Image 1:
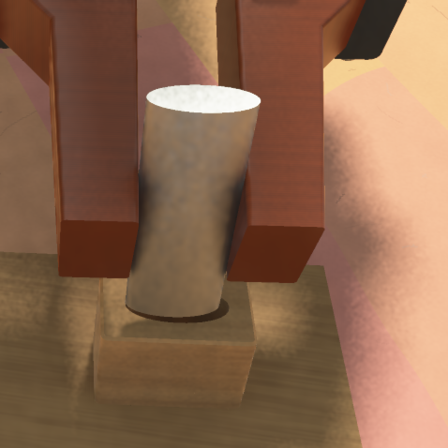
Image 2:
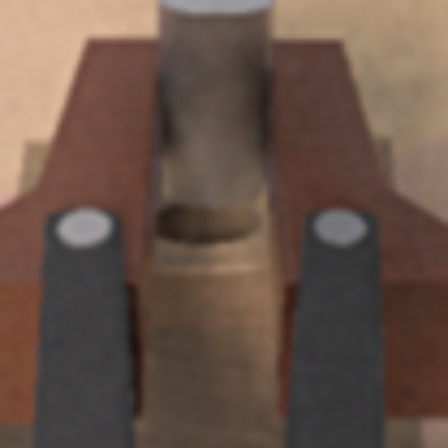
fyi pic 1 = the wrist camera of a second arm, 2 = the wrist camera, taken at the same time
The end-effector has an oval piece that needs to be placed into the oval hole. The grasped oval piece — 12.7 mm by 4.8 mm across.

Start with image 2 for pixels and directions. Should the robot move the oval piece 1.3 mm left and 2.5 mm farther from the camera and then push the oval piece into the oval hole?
No. That move goes the wrong way. Move the oval piece 1.3 mm left and 2.5 mm closer to the camera. Then push it straight in.
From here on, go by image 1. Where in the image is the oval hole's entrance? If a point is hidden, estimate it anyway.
[177, 305]
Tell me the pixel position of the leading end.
[172, 303]
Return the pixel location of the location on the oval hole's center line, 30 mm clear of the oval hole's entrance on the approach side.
[208, 135]
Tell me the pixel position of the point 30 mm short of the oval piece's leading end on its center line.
[198, 133]
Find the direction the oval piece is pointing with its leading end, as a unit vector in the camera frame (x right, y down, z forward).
[-0.03, 0.67, 0.74]
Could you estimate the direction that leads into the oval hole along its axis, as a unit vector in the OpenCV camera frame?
[-0.05, 0.69, 0.72]
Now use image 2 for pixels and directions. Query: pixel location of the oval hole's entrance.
[204, 222]
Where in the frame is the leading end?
[213, 191]
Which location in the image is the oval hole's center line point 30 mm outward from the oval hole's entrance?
[199, 72]
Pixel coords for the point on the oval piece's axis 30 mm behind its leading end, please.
[215, 29]
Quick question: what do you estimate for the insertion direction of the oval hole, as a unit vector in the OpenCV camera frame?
[-0.03, 0.71, 0.71]
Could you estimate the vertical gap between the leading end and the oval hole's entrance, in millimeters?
3.1 mm
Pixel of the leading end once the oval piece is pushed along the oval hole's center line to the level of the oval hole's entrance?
[213, 205]
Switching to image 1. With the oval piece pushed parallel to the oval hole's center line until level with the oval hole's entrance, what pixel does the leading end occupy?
[169, 318]
